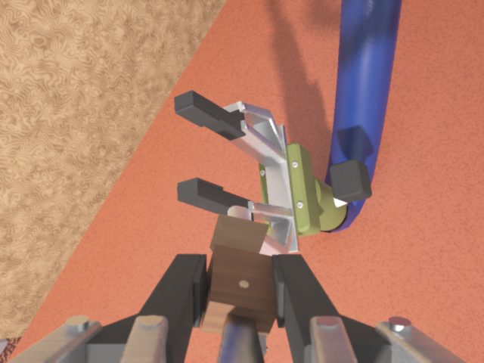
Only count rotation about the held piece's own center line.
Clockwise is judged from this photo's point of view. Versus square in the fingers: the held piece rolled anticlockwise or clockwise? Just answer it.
clockwise
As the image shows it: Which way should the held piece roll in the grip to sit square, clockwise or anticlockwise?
anticlockwise
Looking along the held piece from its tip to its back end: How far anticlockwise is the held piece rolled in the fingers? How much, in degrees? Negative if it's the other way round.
14
